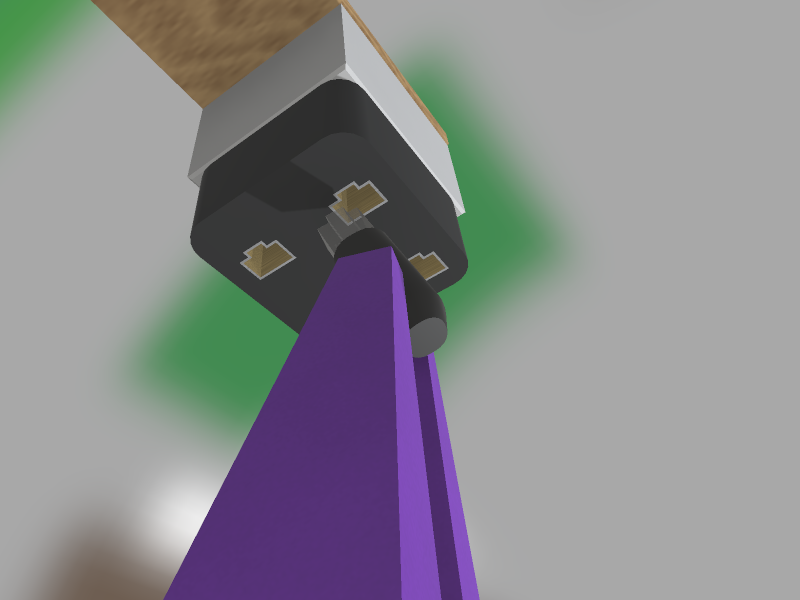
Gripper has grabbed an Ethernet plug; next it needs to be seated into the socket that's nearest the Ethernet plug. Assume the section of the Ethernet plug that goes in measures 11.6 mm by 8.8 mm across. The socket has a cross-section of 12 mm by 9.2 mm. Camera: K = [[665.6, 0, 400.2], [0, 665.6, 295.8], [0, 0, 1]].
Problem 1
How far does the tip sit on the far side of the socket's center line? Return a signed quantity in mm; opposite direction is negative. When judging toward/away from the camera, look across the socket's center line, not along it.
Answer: 2

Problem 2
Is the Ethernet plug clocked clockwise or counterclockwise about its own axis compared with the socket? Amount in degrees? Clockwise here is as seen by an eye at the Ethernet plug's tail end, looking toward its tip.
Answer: clockwise, 17°

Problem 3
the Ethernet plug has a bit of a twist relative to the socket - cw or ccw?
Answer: cw

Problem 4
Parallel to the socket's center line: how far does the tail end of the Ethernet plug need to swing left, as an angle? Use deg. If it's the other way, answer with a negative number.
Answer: 19

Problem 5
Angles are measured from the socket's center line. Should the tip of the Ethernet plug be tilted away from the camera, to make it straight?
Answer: No

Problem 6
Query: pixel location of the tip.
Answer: (341, 227)

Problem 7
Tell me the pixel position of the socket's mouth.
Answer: (358, 203)

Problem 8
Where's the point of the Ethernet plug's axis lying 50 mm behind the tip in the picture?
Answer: (426, 337)

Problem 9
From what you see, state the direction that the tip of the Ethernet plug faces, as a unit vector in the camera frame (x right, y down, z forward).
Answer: [-0.41, -0.52, 0.75]

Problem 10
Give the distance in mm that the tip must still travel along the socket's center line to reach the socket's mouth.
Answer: 7 mm

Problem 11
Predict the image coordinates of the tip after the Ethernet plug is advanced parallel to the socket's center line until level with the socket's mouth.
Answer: (340, 210)
